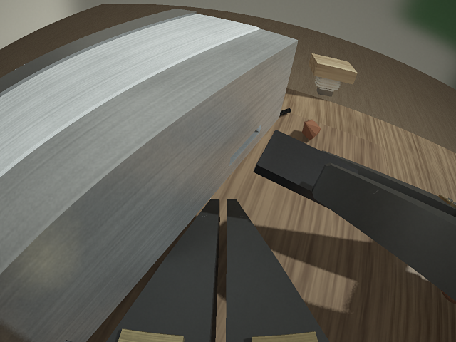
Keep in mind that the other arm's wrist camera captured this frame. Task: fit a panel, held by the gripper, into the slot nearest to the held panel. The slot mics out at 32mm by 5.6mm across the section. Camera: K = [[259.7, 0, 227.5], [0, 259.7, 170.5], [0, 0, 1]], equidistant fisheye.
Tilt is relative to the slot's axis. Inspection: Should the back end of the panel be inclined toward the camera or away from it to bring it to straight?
The back end should be inclined 9° toward the camera.

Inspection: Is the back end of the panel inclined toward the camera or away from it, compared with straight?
The back end is inclined 9° away from the camera.

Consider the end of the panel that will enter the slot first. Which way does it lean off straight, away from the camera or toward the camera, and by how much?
Toward the camera, 9°

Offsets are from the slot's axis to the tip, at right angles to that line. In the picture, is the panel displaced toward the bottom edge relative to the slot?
No

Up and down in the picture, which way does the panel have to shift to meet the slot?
Down

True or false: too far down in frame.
False
